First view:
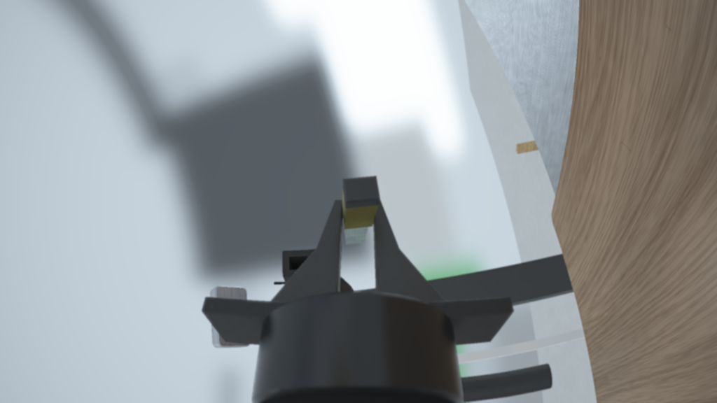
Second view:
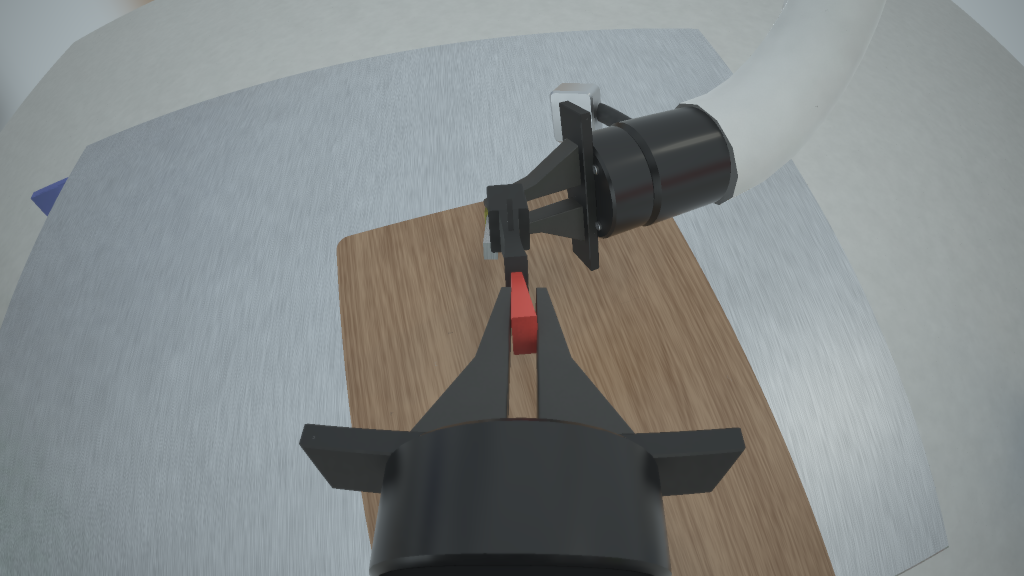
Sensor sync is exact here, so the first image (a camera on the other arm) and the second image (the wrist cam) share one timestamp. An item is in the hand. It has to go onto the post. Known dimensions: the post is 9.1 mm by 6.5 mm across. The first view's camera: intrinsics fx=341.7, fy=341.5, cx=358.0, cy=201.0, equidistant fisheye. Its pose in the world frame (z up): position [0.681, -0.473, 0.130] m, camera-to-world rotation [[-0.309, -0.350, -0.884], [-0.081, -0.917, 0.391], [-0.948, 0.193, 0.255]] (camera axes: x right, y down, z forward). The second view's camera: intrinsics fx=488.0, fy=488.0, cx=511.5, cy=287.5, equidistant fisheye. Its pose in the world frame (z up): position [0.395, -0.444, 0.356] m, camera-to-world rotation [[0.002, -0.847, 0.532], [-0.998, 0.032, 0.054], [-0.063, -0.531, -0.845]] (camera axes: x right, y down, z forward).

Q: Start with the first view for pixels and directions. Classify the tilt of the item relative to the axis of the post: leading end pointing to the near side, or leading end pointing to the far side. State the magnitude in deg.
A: Far side, 5°
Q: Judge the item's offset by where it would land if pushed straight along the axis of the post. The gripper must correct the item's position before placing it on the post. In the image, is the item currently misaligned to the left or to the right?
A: To the left
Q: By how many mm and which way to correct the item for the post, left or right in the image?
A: 30 mm right
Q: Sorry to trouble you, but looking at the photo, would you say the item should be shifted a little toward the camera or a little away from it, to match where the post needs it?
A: away
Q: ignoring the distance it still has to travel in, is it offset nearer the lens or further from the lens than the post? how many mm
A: nearer the lens, 7 mm
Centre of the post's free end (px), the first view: [354, 237]
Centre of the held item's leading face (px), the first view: [298, 263]
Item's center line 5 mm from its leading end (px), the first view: [299, 266]
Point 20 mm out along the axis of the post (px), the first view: [352, 248]
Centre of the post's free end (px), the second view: [490, 251]
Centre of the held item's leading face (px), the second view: [505, 203]
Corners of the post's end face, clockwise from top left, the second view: [483, 242], [497, 242], [498, 259], [483, 259]
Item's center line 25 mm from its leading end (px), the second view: [509, 231]
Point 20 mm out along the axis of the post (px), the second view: [487, 276]
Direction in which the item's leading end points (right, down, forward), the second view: [-0.07, -0.55, 0.83]
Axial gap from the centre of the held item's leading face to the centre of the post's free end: 10 mm
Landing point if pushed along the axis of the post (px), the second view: [506, 192]
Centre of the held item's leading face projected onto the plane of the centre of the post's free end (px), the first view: [296, 258]
